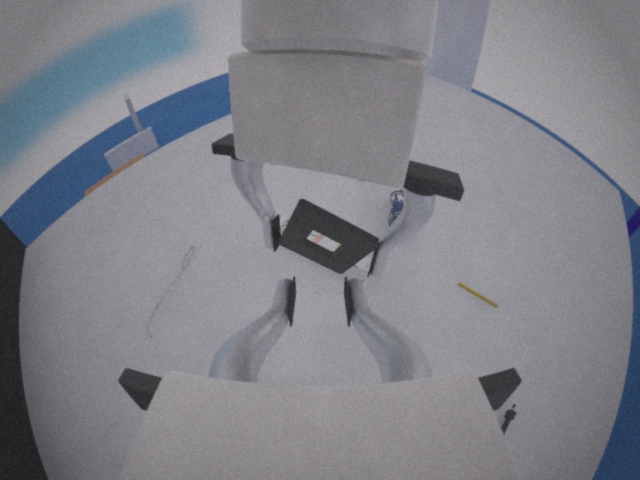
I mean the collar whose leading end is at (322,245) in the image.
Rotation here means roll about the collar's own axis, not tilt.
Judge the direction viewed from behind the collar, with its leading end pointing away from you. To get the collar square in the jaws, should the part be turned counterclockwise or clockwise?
clockwise
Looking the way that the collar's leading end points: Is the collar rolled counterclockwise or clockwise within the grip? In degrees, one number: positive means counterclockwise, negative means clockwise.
24
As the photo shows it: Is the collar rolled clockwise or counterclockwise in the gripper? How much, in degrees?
clockwise, 24°
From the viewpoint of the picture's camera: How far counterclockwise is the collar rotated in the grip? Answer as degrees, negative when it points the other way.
-24
